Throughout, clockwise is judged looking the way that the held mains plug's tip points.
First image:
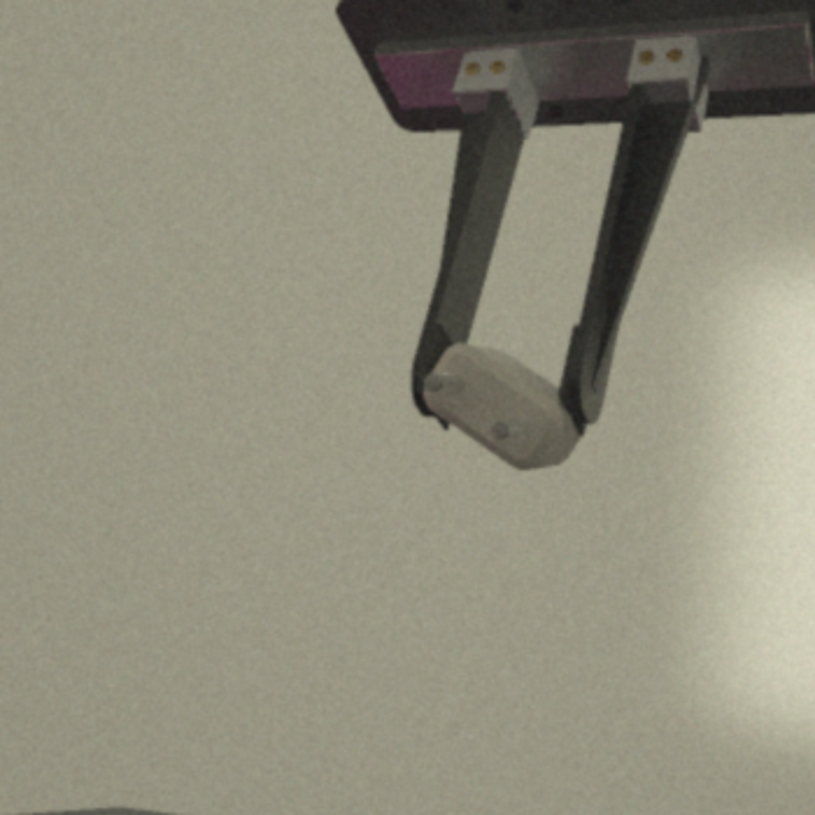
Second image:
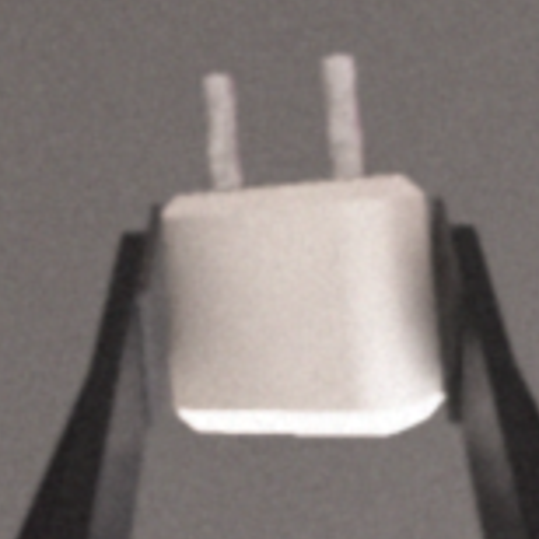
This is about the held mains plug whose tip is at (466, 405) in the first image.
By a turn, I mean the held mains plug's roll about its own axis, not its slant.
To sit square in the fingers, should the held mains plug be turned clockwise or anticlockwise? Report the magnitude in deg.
clockwise, 31°
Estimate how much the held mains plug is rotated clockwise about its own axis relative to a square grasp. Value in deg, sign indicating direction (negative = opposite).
-31
